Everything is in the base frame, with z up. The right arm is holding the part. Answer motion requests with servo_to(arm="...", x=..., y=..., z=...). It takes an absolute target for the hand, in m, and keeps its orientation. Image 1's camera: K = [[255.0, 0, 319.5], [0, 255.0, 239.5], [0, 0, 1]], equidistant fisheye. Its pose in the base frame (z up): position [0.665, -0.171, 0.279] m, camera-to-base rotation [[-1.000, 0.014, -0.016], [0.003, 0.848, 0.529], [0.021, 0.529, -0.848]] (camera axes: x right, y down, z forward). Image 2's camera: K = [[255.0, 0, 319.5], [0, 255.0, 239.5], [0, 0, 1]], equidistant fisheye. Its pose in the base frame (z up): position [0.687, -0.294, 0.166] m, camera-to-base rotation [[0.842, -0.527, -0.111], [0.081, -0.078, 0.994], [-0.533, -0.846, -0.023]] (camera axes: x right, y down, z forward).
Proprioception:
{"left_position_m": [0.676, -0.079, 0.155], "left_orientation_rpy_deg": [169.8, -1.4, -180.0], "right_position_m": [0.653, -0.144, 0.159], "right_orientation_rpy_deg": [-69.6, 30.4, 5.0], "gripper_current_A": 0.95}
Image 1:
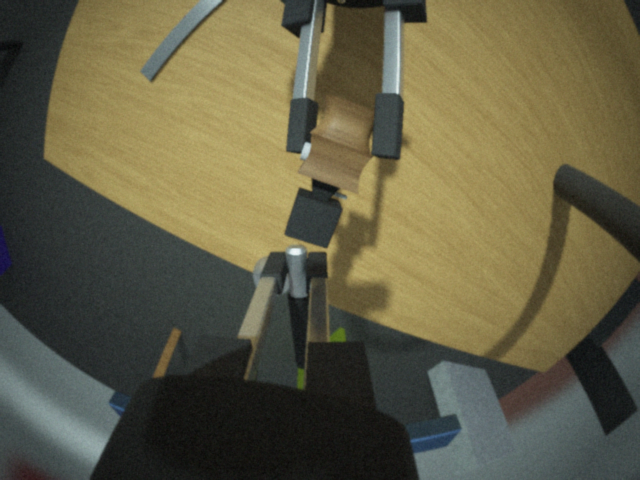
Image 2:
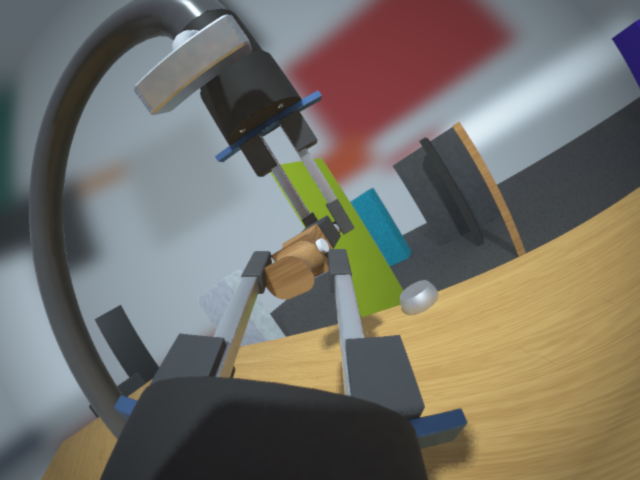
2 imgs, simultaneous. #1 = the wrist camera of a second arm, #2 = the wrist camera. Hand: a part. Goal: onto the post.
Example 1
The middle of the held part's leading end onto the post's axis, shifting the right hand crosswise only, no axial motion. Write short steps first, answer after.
Now at [0.653, -0.144, 0.159]
Move by [0.006, 0.000, -0.003]
x: 0.653 + 0.006 = 0.659
y: -0.144 + 0.000 = -0.144
z: 0.159 - 0.003 = 0.156
Answer: servo_to(arm="right", x=0.659, y=-0.144, z=0.156)
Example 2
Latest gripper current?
0.95 A
